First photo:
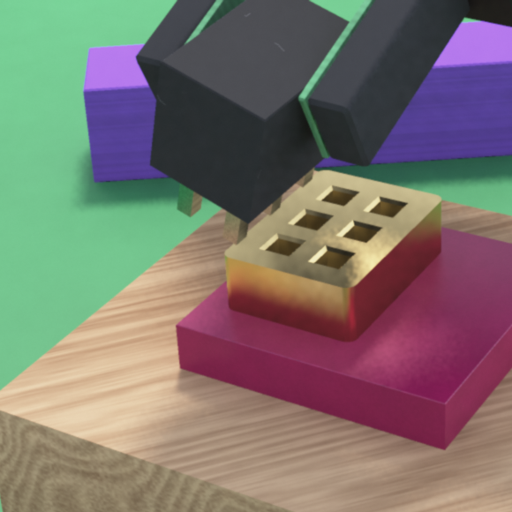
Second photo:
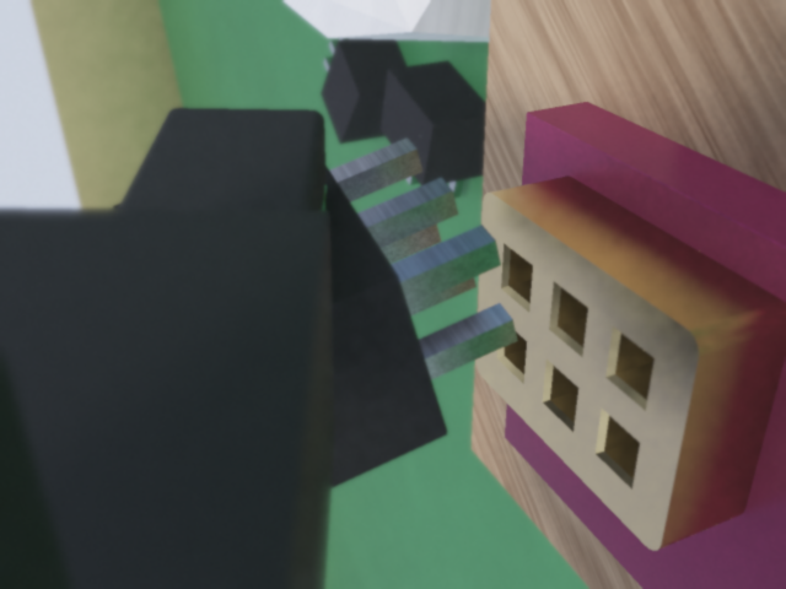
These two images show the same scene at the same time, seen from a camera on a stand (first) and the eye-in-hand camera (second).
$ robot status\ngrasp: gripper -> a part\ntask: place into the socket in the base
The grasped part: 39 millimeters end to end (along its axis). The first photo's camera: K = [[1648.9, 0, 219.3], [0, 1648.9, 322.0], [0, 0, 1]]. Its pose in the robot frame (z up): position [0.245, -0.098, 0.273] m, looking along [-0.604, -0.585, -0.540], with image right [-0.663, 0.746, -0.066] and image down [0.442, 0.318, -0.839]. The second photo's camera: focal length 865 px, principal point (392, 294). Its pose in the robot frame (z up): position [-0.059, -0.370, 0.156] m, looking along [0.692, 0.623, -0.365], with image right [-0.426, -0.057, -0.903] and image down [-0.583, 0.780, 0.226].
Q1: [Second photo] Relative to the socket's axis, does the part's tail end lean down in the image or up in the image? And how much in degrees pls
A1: Down, 9 degrees
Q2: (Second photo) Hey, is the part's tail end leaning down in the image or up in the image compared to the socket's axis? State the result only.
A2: Down
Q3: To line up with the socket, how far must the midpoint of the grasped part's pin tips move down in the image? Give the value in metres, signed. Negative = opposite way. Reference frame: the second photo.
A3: 0.0188
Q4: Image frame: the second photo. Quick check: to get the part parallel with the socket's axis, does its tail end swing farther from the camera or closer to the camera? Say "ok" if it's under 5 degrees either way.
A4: Closer
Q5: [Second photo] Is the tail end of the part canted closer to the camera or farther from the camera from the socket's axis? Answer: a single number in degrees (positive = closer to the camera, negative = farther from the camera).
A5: -15
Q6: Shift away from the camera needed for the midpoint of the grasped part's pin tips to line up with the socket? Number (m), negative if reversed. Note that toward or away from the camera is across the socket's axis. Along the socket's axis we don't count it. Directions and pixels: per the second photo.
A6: -0.0004
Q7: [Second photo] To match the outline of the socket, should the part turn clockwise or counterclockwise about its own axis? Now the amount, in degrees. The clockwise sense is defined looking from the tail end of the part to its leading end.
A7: Counterclockwise, 4 degrees
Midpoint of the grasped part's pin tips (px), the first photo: (245, 194)
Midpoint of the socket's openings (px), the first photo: (335, 225)
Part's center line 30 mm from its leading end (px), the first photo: (263, 83)
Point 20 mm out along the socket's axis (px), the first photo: (332, 142)
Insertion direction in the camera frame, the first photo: [0.07, 0.84, 0.54]
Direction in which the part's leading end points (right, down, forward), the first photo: [-0.11, 0.68, 0.73]
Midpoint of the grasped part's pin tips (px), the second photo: (459, 234)
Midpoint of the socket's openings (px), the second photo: (563, 358)
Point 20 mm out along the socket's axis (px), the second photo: (426, 399)
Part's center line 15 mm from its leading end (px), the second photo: (351, 281)
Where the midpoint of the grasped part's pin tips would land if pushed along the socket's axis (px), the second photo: (524, 219)
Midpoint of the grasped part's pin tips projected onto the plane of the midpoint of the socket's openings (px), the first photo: (248, 233)
